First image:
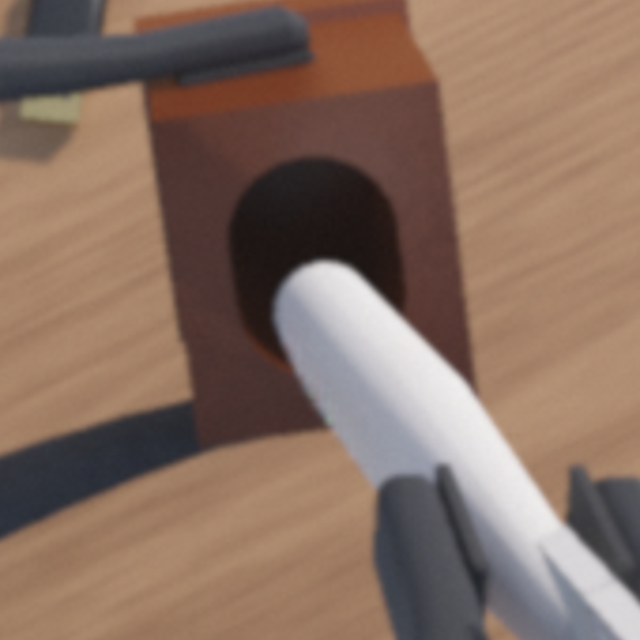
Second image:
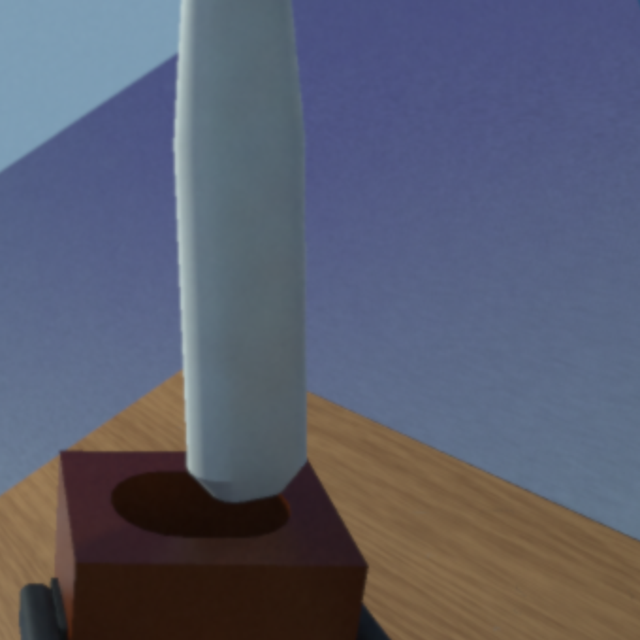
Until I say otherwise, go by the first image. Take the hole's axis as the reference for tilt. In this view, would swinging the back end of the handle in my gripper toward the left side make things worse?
No

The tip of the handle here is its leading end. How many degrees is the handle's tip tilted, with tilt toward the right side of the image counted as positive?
-7°

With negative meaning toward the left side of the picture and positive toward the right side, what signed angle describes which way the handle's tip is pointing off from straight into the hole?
-7°

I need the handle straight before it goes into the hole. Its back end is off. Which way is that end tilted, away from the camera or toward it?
Toward the camera.

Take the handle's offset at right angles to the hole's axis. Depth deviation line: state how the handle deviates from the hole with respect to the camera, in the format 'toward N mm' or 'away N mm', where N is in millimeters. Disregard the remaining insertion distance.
away 6.3 mm

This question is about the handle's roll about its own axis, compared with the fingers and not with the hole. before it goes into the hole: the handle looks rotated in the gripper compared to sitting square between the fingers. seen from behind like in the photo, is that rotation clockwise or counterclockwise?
counterclockwise

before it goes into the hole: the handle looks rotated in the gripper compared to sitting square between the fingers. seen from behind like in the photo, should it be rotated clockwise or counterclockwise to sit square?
clockwise

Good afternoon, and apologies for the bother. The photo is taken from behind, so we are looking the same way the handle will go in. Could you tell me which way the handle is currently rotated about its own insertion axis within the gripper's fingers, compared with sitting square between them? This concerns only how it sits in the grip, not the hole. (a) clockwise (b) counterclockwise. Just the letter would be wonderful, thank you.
b

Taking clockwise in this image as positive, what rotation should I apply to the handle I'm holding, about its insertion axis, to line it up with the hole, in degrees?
+15°

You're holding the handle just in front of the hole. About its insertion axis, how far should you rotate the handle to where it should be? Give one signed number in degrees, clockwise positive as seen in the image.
+15°

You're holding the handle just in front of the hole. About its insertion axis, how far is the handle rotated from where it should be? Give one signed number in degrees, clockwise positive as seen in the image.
-15°
